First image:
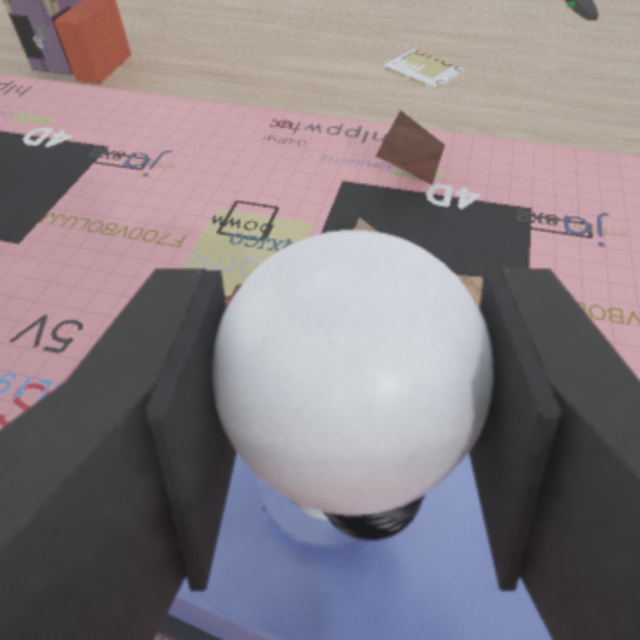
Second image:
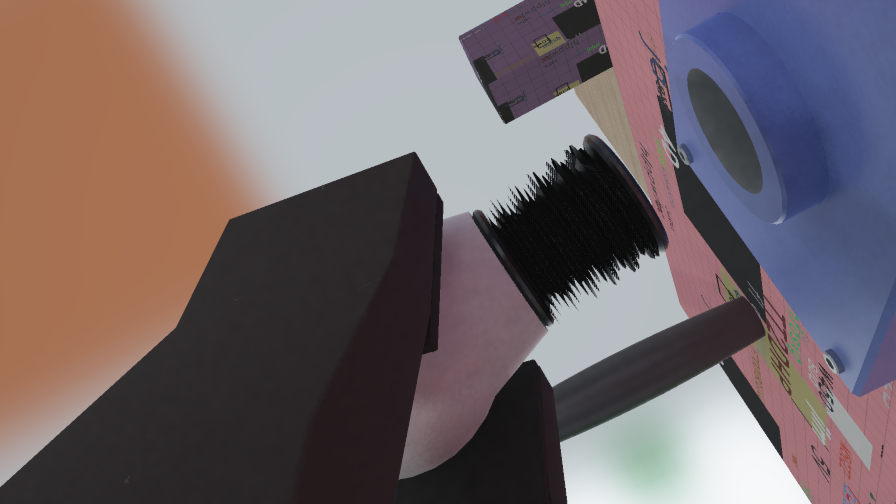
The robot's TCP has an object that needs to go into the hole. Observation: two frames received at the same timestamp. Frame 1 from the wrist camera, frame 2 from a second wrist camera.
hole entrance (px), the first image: (331, 469)
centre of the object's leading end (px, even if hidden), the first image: (371, 486)
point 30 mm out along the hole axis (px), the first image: (326, 379)
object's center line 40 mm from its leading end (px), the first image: (349, 343)
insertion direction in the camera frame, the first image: [0.00, 0.69, 0.73]
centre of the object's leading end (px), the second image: (629, 190)
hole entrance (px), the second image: (723, 131)
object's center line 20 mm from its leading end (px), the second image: (487, 285)
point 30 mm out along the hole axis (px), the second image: (517, 239)
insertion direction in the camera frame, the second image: [0.88, -0.47, -0.08]
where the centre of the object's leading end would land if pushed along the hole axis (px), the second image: (753, 125)
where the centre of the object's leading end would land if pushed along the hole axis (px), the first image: (369, 524)

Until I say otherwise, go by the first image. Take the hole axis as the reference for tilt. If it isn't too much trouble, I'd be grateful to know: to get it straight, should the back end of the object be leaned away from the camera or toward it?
Away

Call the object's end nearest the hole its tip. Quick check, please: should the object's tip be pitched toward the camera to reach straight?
Yes

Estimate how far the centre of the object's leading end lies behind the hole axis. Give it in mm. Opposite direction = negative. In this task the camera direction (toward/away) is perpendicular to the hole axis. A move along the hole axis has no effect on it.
-10.1

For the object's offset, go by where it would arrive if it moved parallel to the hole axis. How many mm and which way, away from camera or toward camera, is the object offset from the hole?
10.1 mm toward the camera.

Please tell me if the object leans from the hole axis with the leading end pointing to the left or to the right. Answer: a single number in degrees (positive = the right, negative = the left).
5

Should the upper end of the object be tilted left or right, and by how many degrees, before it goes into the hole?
Right, 5 degrees

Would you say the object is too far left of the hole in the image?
No
